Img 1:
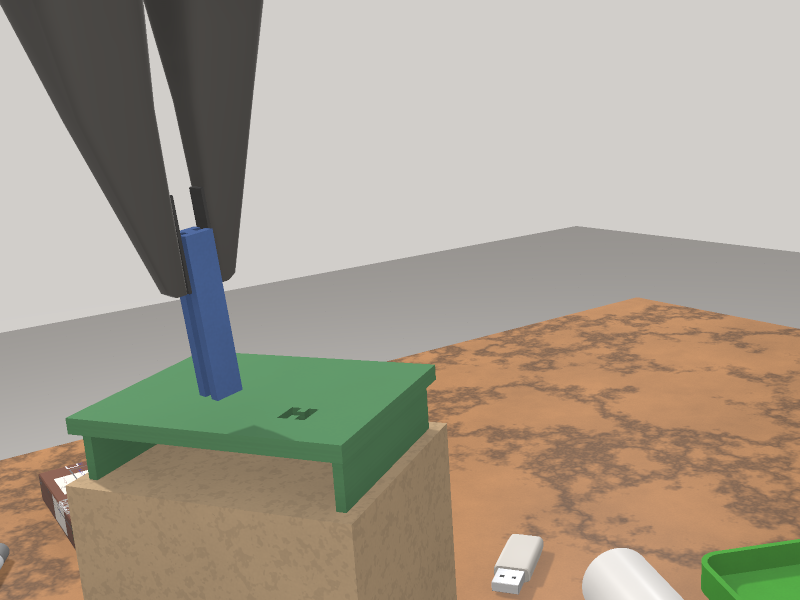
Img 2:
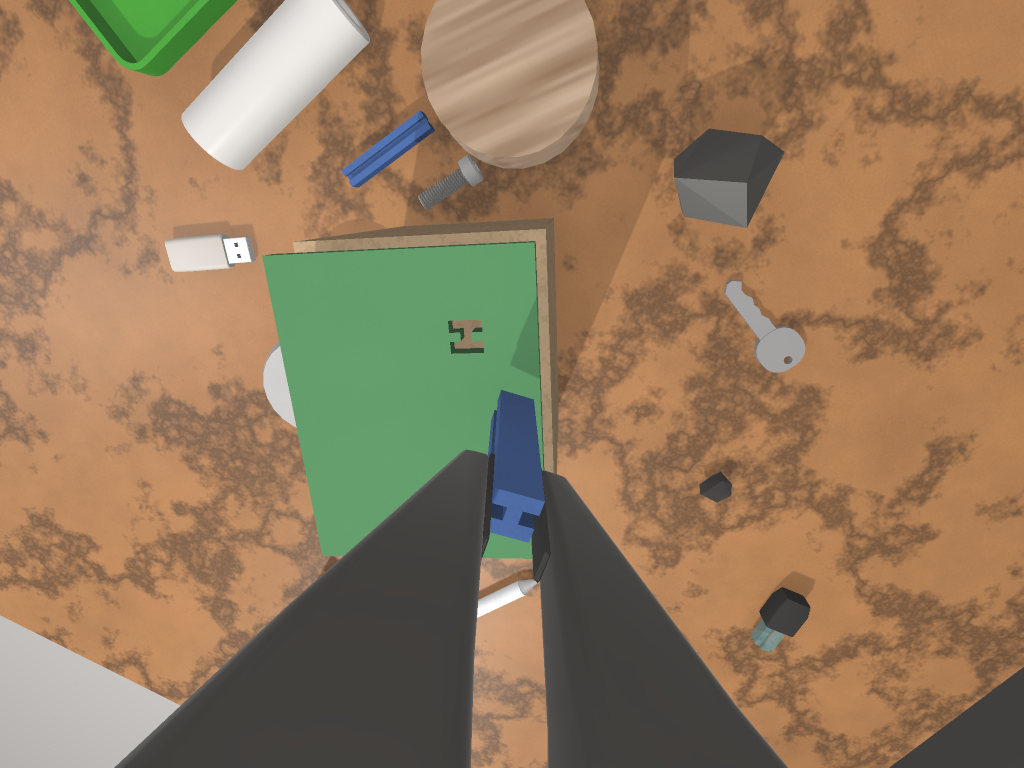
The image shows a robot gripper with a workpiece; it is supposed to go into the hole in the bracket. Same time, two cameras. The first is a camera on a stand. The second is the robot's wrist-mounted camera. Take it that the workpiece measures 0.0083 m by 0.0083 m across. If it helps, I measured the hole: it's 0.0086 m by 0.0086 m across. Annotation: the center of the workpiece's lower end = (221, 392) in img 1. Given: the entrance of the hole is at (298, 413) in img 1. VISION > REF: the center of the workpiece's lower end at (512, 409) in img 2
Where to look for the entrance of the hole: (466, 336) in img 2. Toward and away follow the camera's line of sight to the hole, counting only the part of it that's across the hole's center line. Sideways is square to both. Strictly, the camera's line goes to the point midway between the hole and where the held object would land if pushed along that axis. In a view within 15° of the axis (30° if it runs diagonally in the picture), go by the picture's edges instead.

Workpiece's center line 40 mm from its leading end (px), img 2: (512, 499)
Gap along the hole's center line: 9 mm
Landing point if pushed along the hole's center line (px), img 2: (515, 396)
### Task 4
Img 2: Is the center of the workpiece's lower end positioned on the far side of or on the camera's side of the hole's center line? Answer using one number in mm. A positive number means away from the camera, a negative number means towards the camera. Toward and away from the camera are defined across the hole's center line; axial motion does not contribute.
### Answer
9
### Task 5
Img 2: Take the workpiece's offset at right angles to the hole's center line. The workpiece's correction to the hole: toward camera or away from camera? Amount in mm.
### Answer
Toward camera, 9 mm.
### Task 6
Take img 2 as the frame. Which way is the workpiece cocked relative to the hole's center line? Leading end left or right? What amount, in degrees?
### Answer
Left, 5°
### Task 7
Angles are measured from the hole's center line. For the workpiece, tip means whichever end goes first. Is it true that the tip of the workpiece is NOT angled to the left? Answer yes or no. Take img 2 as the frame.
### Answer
no
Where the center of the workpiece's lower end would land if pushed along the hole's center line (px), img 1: (224, 423)
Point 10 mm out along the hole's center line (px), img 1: (294, 379)
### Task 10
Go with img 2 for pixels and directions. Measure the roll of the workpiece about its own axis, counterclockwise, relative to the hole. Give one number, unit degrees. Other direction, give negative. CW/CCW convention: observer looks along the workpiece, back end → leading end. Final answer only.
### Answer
-21
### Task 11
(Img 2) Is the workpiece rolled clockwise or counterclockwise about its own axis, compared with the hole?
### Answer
Clockwise
